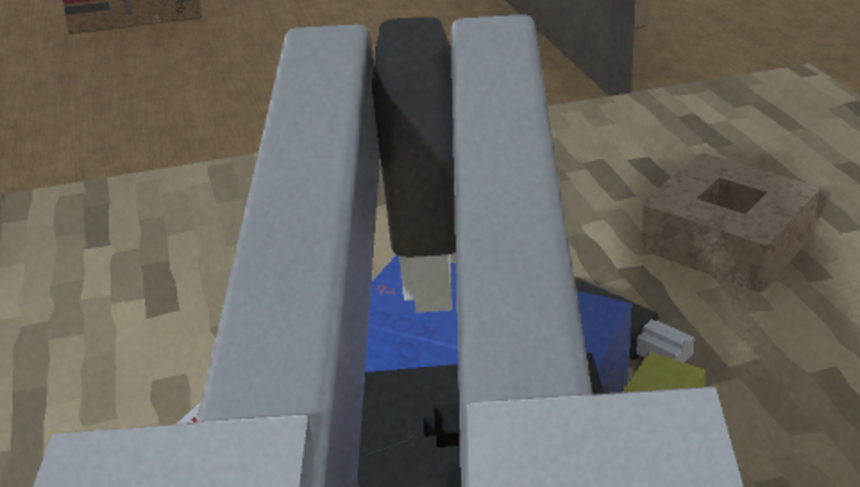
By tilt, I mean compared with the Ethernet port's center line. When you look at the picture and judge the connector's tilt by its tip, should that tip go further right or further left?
The tip should go further left.
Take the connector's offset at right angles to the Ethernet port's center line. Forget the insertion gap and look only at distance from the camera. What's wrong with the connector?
Too far from the camera.
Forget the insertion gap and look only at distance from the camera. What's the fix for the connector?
Move it toward the camera.
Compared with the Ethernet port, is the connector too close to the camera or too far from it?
Too far
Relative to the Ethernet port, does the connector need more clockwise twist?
No.
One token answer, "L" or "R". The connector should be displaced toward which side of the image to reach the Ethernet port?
R
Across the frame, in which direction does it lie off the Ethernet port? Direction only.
left
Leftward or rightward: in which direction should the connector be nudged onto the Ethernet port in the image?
Rightward
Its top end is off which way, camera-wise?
Toward the camera.
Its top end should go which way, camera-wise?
Away from the camera.
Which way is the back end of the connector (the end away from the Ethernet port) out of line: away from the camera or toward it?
Toward it
